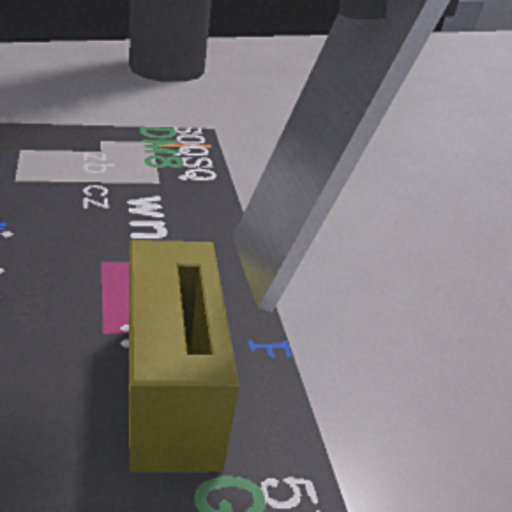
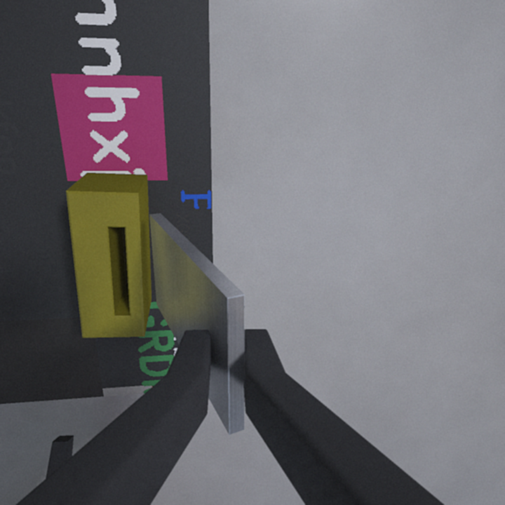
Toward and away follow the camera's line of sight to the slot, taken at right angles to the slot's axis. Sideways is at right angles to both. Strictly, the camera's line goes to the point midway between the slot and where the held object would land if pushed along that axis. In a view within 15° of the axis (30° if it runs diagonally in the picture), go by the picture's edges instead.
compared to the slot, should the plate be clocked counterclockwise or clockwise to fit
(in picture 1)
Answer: clockwise
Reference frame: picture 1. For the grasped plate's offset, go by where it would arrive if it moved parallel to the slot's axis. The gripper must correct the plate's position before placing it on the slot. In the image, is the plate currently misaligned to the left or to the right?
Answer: To the right
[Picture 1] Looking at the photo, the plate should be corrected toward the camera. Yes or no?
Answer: Yes
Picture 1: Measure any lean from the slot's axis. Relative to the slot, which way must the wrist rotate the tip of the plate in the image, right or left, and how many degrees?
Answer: Right, 17 degrees
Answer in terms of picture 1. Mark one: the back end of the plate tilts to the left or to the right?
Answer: right
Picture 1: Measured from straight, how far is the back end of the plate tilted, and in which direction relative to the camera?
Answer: 7°, away from the camera
